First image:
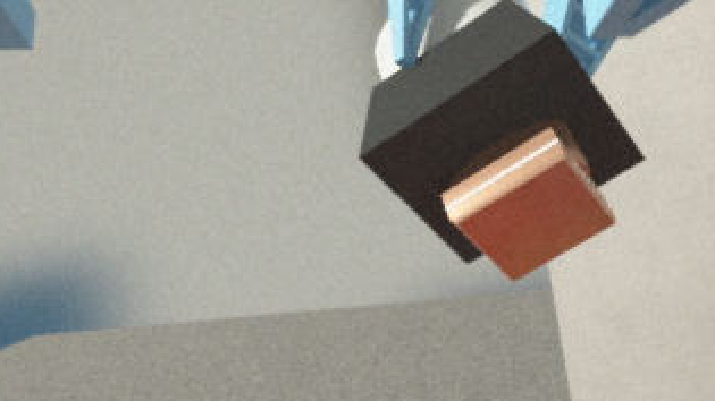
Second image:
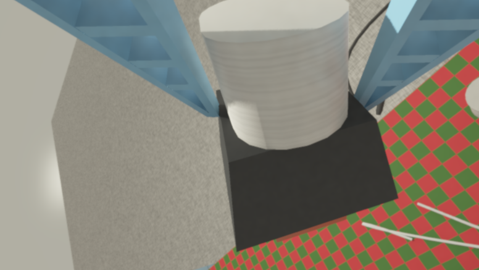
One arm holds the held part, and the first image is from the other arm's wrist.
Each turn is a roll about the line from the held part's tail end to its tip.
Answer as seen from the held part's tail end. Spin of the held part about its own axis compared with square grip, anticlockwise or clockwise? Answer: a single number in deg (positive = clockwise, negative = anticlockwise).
-15.0

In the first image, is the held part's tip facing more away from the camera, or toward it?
toward

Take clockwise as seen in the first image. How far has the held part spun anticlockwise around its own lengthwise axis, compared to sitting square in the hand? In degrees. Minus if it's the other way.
-15.0

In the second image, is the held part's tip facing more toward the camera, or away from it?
away
